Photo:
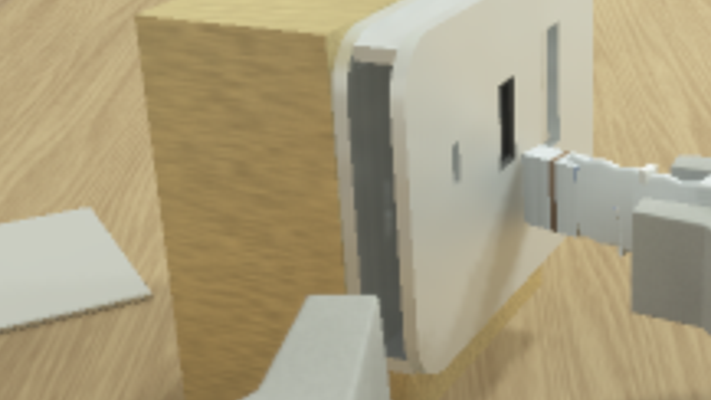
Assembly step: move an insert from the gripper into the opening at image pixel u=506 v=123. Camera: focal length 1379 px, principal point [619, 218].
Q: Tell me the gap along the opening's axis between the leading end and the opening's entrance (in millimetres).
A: 1.2 mm
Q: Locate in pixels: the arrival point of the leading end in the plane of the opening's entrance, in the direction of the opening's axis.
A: [526, 183]
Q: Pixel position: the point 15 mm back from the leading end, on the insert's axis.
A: [585, 197]
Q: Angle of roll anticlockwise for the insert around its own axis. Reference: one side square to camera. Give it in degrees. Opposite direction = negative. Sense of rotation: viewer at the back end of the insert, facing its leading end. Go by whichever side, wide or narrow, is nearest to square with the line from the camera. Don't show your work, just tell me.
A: 28
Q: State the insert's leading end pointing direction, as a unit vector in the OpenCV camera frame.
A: [-0.82, -0.22, 0.52]
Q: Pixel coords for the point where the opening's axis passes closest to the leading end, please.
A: [511, 124]
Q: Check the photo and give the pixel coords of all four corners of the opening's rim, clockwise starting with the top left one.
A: [499, 89], [512, 80], [513, 155], [501, 166]
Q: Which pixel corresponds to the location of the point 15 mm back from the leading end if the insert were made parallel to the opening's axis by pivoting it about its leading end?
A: [593, 192]
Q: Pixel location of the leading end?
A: [531, 184]
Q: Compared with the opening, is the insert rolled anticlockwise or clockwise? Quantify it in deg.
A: anticlockwise, 1°
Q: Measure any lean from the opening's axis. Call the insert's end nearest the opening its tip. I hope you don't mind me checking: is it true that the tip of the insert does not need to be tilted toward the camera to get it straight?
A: No
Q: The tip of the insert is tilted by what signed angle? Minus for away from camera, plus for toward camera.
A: -15°
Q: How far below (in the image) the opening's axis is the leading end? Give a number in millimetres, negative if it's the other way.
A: 12.6
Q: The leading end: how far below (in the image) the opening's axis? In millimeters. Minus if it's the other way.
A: 12.6
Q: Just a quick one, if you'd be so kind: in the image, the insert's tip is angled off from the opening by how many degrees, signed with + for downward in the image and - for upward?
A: -5°
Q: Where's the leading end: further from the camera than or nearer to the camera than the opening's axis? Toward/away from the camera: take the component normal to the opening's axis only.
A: further
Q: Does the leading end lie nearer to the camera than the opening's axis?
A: no
